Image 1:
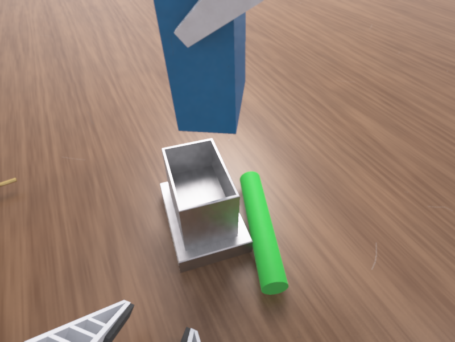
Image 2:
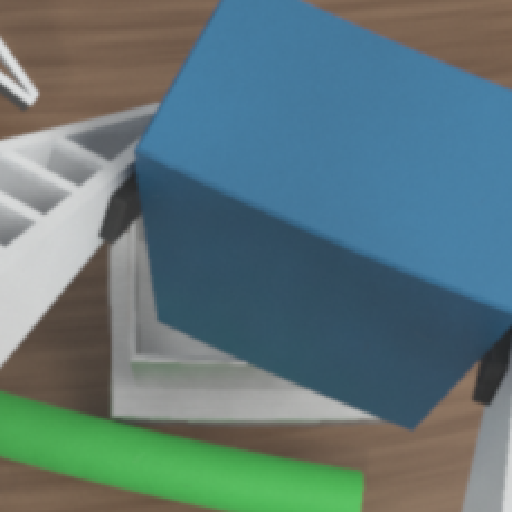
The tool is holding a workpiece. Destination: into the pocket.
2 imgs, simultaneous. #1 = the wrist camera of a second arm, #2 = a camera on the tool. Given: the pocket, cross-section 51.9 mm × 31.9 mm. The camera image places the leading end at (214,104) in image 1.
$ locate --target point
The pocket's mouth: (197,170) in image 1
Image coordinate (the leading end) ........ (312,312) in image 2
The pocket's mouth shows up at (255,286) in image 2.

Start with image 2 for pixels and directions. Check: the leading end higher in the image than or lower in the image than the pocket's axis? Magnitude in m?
0.013 m lower
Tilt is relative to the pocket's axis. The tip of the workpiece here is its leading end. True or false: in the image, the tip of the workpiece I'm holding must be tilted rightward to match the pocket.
False
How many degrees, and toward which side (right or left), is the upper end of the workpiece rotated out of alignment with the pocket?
1.6° to the left
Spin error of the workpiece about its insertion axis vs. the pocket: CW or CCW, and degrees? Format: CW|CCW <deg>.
CW 25.9
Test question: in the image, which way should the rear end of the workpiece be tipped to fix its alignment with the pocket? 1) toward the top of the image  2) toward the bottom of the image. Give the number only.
2
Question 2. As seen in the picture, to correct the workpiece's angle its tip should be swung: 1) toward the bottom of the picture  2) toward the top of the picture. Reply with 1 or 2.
2
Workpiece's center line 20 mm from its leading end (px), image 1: (212,70)
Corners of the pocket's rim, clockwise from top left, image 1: (164,149), (210,139), (236,194), (180,208)
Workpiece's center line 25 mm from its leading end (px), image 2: (324,273)
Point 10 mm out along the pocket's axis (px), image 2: (258,275)
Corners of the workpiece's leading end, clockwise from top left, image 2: (223,196), (459,297), (410,428), (160,320)
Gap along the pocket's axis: 0.039 m
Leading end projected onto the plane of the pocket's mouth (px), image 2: (294,349)
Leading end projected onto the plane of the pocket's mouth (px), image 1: (216,157)
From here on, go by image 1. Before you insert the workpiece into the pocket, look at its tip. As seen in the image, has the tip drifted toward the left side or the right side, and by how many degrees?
The right side, 2.5 degrees
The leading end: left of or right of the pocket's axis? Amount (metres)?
0.012 m right
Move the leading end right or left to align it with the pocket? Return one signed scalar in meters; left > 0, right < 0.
0.012
